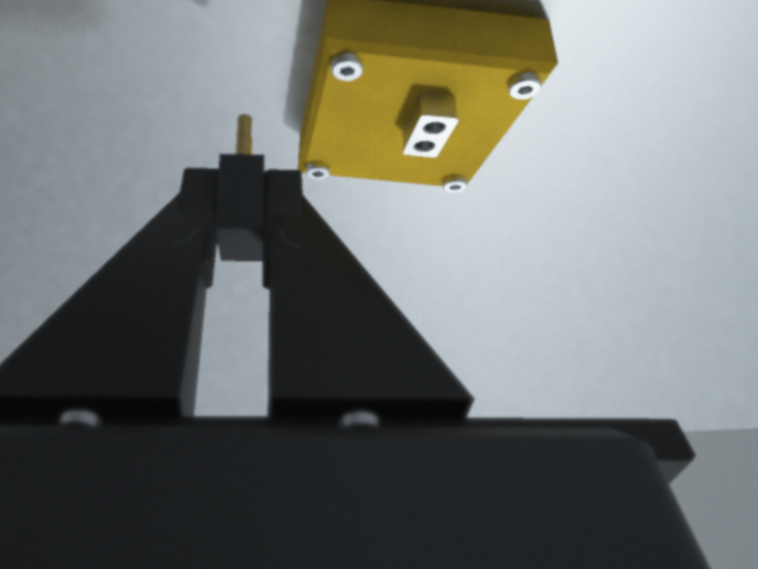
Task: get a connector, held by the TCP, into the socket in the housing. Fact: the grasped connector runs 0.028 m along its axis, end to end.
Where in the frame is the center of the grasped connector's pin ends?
[245, 128]

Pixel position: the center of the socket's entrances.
[429, 137]

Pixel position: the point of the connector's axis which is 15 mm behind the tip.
[242, 188]

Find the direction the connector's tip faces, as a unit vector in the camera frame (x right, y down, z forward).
[0.00, -0.88, 0.47]

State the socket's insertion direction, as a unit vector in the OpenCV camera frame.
[0.06, -0.88, 0.47]

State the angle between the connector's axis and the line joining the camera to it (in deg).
55.9

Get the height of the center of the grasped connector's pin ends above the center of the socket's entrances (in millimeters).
7.0

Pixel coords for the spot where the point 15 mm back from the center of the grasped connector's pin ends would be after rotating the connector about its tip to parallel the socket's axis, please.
[238, 188]

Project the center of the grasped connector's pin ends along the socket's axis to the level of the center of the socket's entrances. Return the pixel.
[247, 102]

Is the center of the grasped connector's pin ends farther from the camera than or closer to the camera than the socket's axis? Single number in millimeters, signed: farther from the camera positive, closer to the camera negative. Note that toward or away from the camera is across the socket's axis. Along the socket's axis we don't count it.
-13.4

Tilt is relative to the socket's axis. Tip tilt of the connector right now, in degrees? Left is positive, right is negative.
+3.2°

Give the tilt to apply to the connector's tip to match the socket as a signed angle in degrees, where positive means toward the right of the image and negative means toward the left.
+3.2°

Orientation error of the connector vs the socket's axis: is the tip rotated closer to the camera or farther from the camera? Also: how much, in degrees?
0.4 deg closer

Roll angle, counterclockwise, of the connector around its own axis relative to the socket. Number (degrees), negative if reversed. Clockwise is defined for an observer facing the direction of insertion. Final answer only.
3.4
